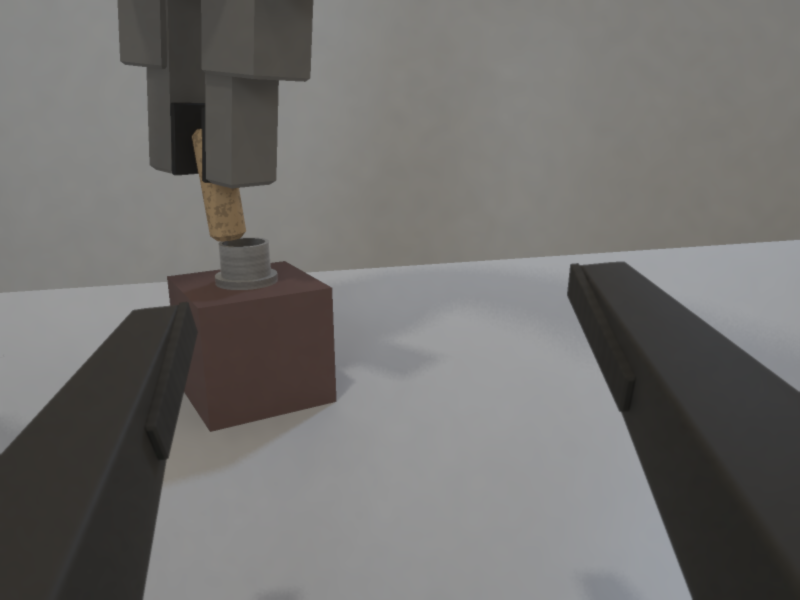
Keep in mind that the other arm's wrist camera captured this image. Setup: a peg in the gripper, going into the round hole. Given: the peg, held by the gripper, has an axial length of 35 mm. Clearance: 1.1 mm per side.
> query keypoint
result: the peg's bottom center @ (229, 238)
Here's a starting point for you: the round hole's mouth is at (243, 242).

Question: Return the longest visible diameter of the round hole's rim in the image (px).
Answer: 43
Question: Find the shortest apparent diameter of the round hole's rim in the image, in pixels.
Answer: 8
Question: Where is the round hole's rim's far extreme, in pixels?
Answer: (243, 238)
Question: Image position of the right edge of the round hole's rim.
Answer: (265, 241)
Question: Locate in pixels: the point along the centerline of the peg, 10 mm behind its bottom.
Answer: (223, 208)
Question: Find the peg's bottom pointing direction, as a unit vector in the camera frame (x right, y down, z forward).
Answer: [0.11, 0.96, 0.26]
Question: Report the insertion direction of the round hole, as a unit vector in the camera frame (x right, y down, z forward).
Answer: [0.01, 0.96, 0.29]
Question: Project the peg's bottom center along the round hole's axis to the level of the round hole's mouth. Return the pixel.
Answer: (229, 243)
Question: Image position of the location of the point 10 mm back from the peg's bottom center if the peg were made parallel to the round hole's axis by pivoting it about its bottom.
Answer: (226, 208)
